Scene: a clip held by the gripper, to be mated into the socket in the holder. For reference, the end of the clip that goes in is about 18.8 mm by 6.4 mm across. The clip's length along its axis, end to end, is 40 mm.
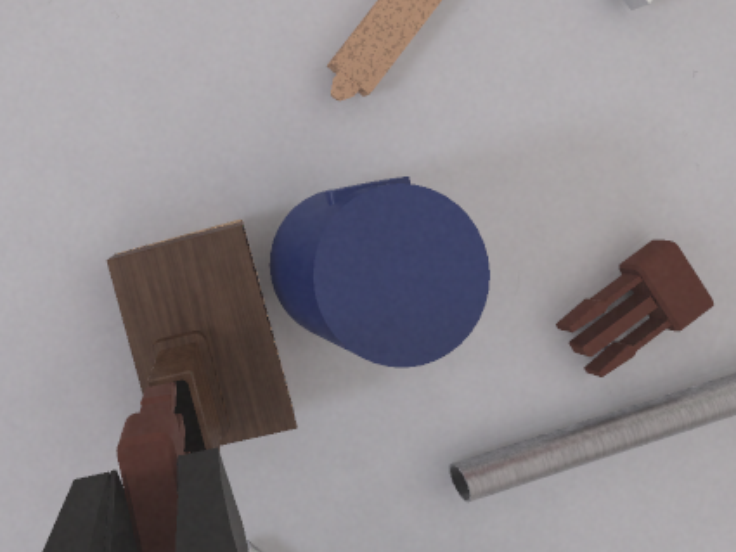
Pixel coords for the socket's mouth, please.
(182, 427)
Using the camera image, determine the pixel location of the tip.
(168, 423)
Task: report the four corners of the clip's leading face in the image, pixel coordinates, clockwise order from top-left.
(145, 387), (175, 381), (191, 460), (162, 465)
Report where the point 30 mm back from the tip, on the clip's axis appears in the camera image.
(160, 482)
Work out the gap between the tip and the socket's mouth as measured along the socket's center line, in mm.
0.3 mm
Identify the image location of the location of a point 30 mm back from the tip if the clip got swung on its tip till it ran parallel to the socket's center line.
(153, 483)
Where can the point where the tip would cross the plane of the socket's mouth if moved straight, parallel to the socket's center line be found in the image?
(168, 423)
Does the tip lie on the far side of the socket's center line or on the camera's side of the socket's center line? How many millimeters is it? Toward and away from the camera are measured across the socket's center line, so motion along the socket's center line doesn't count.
Camera's side, 0.1 mm
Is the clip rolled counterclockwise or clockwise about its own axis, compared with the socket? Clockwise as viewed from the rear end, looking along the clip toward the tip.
Clockwise
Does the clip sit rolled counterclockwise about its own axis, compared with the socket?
No
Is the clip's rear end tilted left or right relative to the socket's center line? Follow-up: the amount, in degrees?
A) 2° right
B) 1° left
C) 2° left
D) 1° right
A
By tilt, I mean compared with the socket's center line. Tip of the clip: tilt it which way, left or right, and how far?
2° to the right
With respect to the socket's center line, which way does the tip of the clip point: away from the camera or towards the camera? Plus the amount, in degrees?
Away, 1°
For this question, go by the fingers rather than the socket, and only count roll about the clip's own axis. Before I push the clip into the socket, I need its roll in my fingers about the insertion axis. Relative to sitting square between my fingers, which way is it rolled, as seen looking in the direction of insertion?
Clockwise
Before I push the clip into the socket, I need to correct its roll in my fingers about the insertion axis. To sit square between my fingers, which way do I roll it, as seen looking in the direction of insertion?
Counterclockwise
